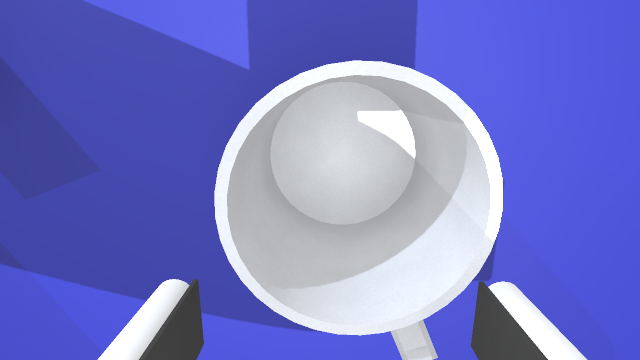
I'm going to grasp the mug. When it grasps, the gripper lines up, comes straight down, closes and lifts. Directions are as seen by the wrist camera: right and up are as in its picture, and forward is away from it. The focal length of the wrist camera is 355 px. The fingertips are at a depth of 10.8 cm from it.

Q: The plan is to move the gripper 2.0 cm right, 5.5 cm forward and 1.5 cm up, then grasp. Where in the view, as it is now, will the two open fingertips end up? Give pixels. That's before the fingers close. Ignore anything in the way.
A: (285, 234) and (466, 235)

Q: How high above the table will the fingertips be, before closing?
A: 2.8 cm

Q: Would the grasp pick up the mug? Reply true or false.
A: false
